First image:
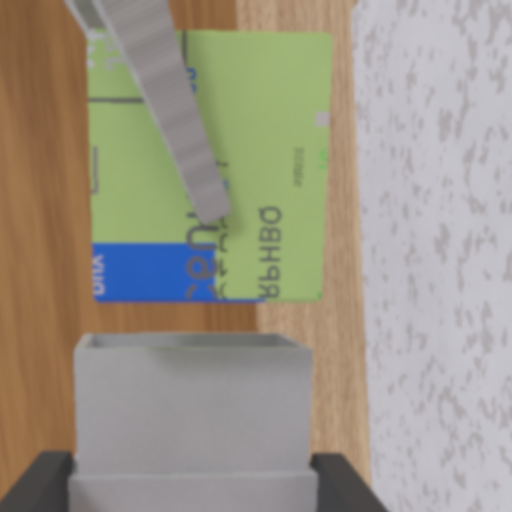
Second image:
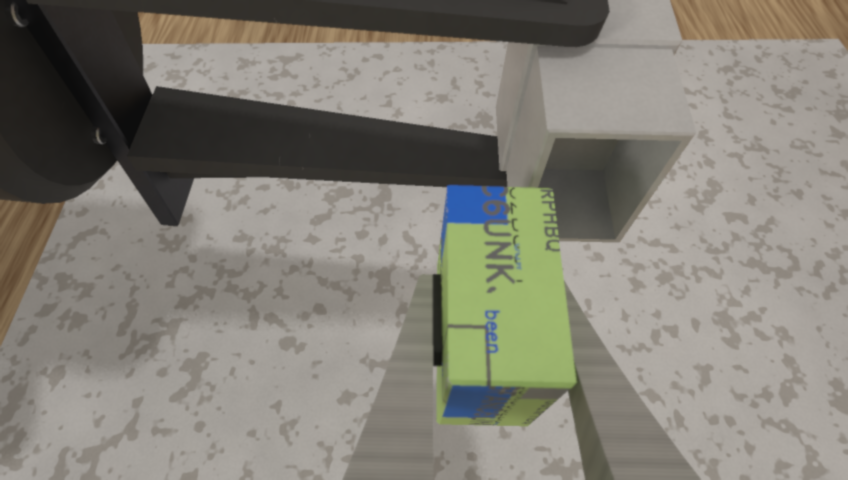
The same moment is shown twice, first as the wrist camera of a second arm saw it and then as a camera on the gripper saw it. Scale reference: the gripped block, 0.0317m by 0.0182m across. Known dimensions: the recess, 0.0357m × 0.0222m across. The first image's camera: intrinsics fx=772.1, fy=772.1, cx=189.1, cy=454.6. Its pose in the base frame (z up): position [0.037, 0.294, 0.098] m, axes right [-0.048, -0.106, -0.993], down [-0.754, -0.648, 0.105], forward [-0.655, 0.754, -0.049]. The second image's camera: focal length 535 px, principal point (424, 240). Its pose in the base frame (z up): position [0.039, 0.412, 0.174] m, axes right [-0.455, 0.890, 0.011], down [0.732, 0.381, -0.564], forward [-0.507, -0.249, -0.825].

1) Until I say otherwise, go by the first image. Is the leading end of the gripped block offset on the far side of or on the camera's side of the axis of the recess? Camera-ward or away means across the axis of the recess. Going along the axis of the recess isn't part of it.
camera's side
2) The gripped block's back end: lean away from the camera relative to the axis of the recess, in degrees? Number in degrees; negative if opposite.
0
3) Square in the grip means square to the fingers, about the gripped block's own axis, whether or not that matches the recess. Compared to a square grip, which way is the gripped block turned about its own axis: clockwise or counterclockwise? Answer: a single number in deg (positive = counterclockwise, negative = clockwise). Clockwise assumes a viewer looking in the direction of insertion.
-1
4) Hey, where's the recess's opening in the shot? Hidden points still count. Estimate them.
(189, 339)
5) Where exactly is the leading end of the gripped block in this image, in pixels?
(204, 299)
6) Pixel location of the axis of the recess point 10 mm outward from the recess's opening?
(189, 282)
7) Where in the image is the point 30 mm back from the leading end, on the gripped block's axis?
(205, 82)
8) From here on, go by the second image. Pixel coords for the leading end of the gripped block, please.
(487, 230)
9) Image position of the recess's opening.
(589, 195)
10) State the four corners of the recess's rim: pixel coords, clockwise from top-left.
(555, 137), (681, 140), (615, 239), (520, 237)
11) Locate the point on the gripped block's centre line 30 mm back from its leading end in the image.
(494, 382)
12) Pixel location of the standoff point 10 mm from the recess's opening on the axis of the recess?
(596, 238)
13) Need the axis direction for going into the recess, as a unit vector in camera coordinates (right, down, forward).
[0.02, -0.87, 0.49]
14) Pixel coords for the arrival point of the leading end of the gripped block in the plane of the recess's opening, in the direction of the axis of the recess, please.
(485, 195)
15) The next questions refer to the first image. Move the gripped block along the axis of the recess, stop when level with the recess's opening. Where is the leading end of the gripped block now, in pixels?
(203, 354)
